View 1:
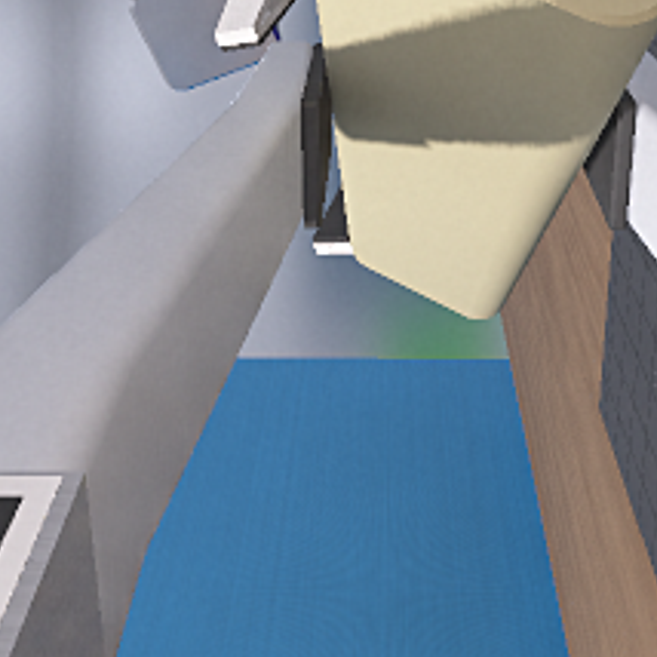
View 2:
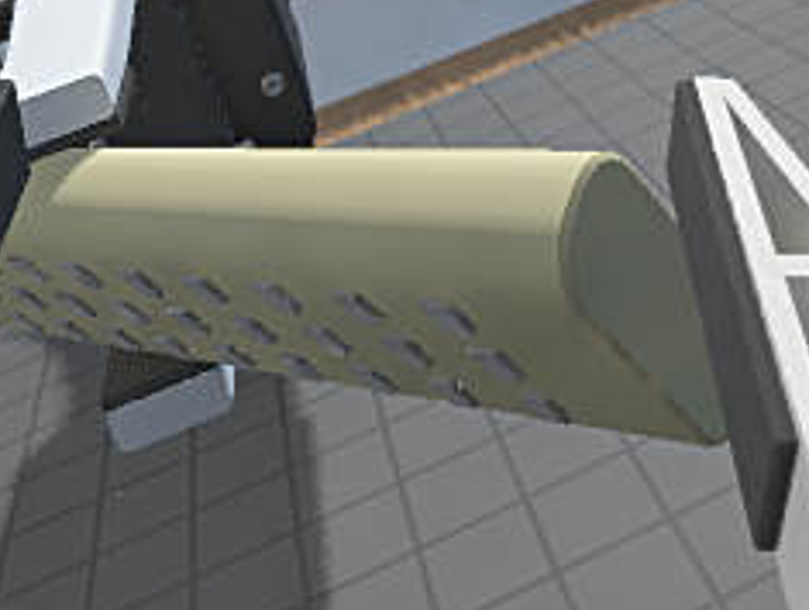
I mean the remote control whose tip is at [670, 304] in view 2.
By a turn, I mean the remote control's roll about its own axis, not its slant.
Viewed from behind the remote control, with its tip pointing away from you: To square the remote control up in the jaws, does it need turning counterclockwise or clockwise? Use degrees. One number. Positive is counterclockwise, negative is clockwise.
+26

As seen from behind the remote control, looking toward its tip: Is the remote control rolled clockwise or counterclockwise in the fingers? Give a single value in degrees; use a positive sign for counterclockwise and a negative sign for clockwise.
-26

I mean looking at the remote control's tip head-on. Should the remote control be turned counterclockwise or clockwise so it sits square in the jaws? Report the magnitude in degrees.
clockwise, 26°

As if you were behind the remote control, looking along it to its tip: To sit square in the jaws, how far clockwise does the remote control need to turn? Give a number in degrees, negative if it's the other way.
-26
